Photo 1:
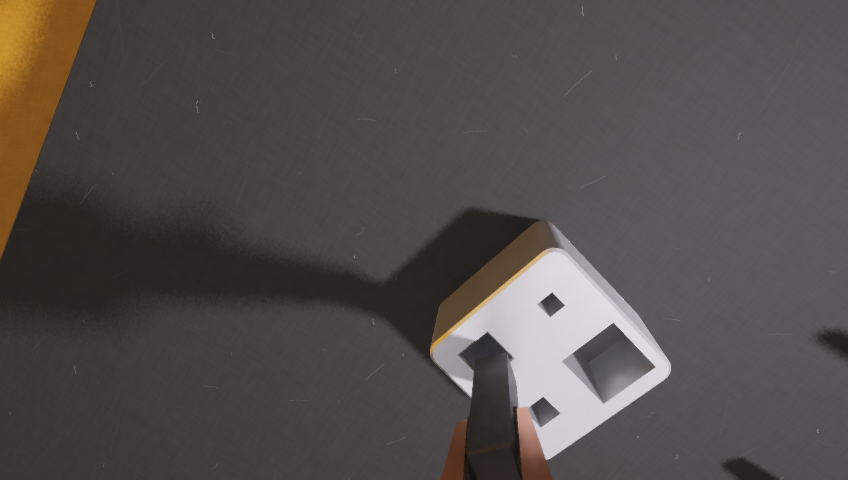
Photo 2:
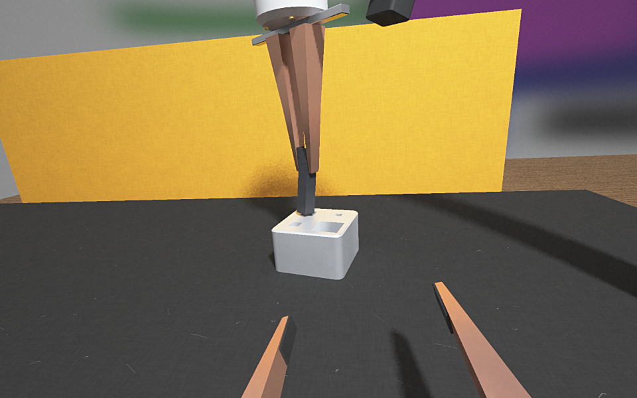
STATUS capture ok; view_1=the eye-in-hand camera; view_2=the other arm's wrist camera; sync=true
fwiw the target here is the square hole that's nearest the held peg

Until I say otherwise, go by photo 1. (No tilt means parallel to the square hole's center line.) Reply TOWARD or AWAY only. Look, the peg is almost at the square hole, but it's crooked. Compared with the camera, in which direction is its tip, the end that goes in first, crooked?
AWAY
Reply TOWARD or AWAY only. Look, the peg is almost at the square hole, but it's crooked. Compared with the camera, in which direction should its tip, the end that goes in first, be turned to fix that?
TOWARD
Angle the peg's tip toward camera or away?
toward
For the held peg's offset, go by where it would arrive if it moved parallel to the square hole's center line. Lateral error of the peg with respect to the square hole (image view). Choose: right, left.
Right
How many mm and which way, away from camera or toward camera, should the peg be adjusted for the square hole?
5 mm toward the camera.
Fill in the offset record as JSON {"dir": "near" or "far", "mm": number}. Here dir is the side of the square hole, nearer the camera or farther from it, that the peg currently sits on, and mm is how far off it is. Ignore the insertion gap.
{"dir": "far", "mm": 5}
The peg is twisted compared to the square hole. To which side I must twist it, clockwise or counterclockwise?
Counterclockwise
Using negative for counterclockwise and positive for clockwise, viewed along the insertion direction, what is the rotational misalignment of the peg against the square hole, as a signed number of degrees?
+26°
